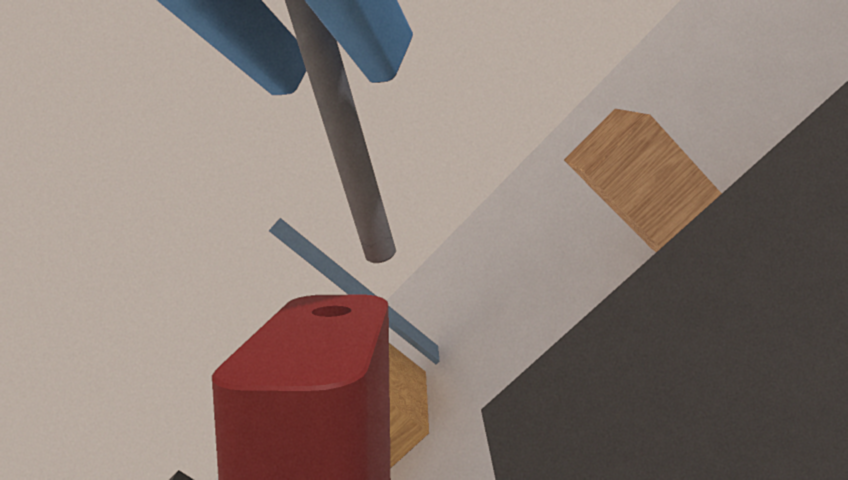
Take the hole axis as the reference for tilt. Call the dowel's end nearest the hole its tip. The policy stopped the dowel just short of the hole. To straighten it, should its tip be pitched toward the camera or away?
Its tip should be pitched toward the camera.

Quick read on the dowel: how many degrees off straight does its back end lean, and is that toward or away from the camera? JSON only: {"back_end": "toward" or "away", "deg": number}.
{"back_end": "toward", "deg": 14}

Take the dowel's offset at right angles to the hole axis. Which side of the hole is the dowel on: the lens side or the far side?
the far side

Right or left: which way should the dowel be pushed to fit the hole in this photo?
It should be pushed to the left.

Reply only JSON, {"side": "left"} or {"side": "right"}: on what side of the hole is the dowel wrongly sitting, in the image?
{"side": "right"}

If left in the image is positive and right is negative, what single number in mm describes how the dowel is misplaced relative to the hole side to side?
-6.8 mm

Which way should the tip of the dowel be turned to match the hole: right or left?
Left

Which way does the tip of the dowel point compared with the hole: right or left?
Right

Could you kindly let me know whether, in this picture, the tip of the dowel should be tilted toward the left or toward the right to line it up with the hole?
The tip should be tilted toward the left.
